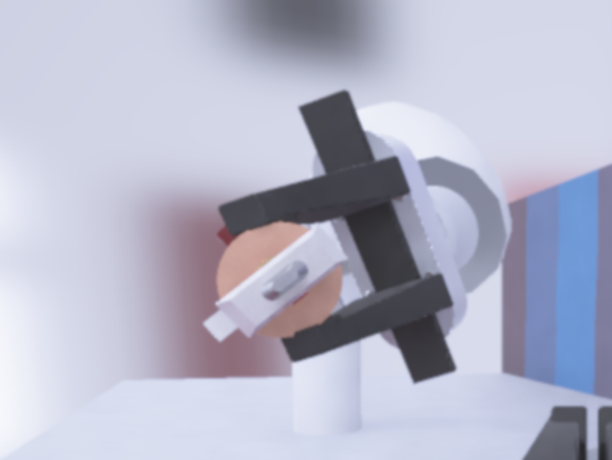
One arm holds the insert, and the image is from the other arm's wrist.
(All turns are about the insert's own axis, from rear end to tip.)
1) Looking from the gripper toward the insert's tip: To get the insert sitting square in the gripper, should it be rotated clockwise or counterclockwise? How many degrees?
counterclockwise, 19 degrees
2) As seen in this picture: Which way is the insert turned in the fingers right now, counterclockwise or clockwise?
counterclockwise
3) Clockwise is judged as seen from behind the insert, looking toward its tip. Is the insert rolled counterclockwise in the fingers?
no
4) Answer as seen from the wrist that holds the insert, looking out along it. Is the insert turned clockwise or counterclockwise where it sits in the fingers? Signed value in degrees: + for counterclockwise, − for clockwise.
-19
